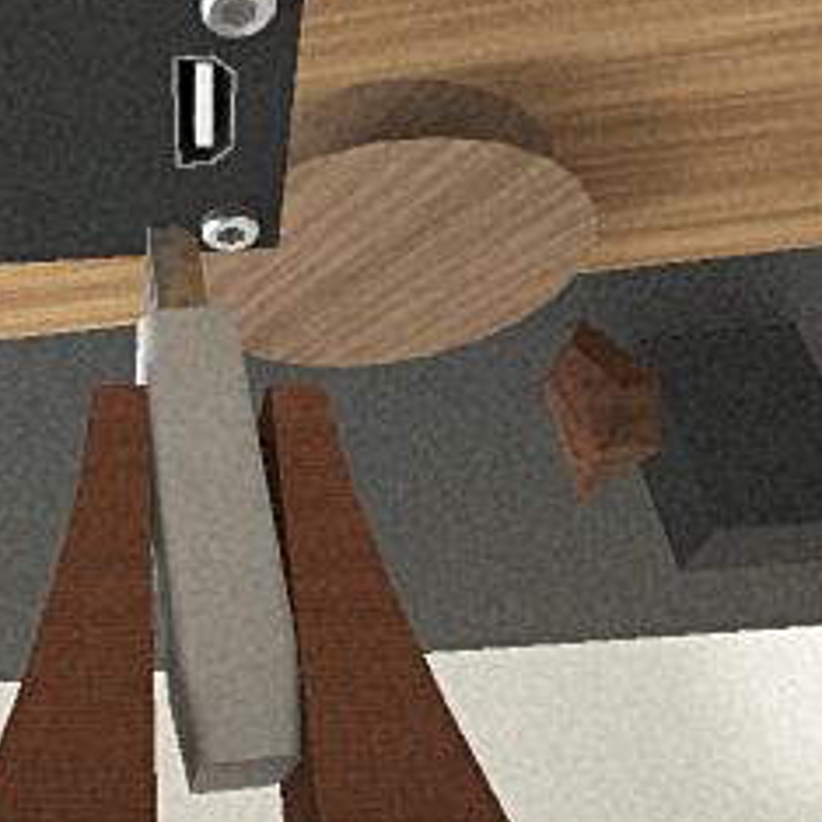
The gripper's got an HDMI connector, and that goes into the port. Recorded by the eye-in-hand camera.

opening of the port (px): (204, 113)
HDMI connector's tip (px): (169, 268)
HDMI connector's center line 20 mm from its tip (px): (198, 473)
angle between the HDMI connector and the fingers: 5 degrees
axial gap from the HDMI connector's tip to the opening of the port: 10.9 mm
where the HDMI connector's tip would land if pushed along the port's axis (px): (162, 177)
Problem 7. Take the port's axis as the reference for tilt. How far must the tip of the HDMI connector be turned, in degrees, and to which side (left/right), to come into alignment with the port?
3 degrees, right
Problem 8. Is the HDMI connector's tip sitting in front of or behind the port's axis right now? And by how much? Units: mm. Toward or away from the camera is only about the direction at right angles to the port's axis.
9.0 mm behind
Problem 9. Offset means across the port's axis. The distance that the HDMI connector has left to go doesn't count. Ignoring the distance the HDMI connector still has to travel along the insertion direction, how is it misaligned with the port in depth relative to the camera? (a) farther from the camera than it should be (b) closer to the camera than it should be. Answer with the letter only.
a
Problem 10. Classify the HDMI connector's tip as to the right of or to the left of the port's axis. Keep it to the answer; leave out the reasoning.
left
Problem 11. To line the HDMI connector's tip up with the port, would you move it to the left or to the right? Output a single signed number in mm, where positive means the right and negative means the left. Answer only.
4.6
